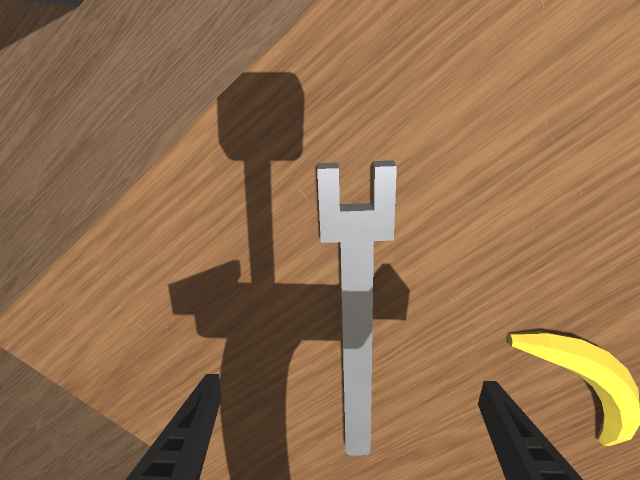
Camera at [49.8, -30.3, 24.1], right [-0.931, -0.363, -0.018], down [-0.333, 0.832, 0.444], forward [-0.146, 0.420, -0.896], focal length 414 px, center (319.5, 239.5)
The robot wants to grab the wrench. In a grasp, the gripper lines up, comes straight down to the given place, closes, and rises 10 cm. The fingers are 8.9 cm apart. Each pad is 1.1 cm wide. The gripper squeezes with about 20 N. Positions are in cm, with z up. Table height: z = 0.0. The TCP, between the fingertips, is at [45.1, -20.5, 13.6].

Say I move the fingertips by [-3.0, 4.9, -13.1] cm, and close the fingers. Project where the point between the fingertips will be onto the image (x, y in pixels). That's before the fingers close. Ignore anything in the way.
[353, 304]

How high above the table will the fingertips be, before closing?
0.5 cm

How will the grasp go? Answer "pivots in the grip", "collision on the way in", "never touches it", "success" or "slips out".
success

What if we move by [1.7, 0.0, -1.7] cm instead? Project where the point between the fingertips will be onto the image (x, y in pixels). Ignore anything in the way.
[306, 343]

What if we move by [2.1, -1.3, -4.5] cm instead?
[310, 271]

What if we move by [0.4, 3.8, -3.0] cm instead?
[304, 392]
